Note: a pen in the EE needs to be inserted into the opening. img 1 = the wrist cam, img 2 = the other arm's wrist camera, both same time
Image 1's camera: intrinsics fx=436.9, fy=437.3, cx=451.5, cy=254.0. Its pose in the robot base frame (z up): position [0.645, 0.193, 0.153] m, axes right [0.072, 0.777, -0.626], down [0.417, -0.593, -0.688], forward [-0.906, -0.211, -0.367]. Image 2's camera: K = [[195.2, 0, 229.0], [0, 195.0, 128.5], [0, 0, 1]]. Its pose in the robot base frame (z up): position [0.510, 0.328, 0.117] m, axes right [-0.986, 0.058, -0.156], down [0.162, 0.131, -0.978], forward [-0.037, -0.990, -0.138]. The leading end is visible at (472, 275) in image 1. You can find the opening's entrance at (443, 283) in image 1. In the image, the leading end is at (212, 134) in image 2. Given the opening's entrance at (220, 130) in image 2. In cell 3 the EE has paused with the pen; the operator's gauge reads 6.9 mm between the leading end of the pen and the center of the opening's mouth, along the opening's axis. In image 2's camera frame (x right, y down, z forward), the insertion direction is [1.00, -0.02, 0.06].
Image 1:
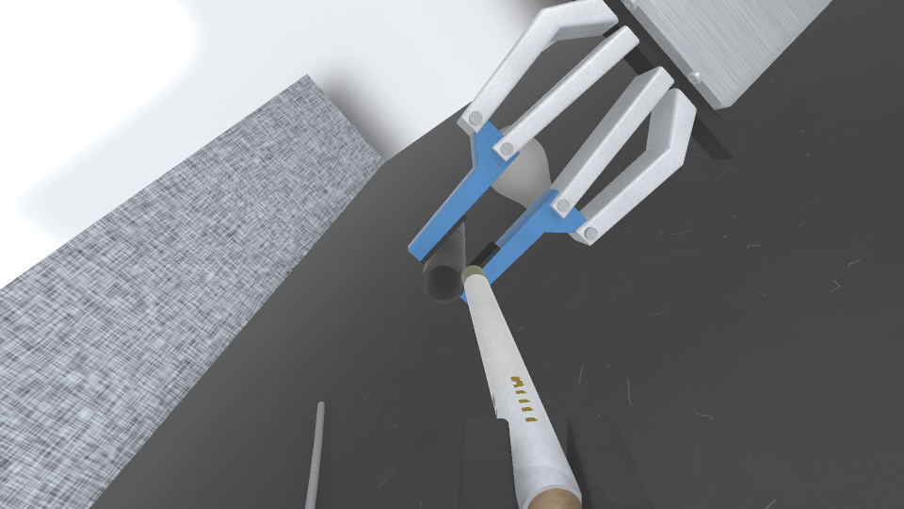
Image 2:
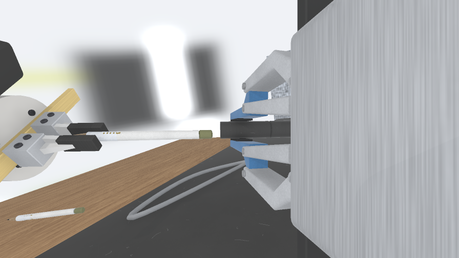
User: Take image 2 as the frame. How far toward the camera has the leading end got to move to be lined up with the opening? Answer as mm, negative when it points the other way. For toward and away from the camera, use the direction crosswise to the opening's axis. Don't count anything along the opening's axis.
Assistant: -10.7
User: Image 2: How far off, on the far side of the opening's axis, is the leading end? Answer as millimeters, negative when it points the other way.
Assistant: -10.7
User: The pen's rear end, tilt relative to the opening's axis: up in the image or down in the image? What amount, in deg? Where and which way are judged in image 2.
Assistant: Down, 0.1 degrees
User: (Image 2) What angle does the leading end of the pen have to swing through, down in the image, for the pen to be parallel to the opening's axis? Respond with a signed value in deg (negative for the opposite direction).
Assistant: 0.1
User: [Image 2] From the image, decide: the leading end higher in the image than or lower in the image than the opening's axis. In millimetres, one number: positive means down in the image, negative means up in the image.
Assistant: 3.5
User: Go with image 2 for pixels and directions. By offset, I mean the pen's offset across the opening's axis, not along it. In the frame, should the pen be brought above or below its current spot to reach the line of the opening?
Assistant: Above
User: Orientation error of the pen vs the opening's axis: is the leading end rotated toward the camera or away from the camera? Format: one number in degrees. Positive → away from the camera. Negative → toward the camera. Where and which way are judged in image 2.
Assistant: 6.0
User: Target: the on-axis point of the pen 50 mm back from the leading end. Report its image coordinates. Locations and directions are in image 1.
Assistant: (495, 341)
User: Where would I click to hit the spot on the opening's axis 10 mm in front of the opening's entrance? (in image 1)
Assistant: (442, 294)
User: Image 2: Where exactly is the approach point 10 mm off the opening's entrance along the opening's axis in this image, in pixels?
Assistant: (209, 130)
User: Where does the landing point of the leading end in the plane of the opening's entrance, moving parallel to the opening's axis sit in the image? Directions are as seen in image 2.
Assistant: (220, 134)
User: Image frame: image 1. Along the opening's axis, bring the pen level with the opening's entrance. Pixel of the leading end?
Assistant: (472, 268)
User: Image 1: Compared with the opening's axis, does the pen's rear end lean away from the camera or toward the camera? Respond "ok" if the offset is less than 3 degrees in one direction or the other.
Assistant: Toward
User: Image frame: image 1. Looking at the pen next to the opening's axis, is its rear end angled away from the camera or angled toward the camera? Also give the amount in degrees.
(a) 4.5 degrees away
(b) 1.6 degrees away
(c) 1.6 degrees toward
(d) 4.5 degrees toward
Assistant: d
